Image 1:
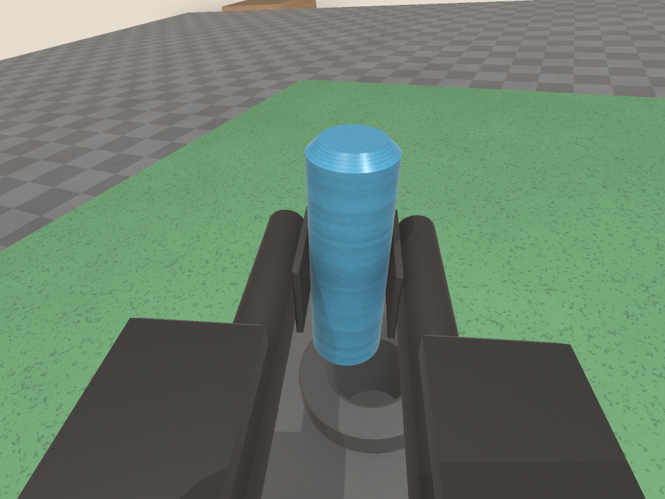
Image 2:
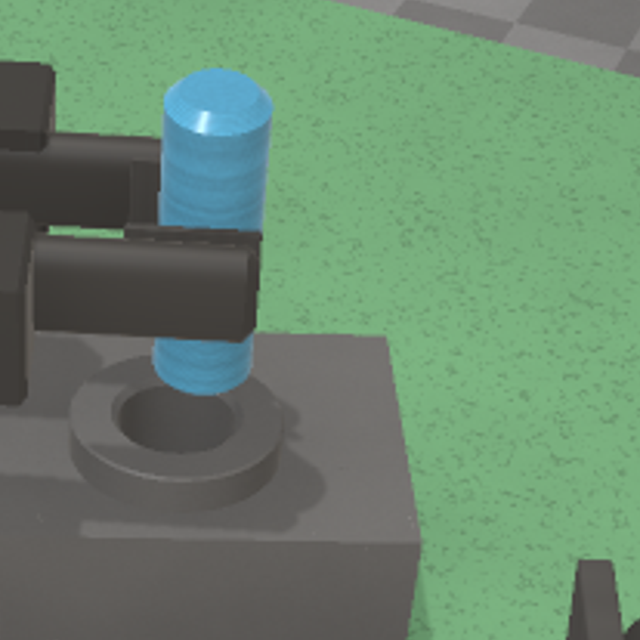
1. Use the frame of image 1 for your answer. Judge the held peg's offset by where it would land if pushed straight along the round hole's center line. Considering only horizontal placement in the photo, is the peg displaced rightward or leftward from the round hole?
It's displaced leftward.
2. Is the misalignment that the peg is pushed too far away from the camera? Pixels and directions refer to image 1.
Yes
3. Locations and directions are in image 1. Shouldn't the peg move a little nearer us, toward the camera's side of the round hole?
Yes
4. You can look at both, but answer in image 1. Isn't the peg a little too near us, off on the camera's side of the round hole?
No
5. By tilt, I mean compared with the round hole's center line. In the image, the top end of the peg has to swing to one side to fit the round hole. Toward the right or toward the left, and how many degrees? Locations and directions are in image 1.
Toward the left, 5°
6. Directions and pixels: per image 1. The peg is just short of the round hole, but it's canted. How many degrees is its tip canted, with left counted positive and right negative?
+5°
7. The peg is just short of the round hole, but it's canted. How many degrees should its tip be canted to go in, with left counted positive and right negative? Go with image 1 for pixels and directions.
-5°
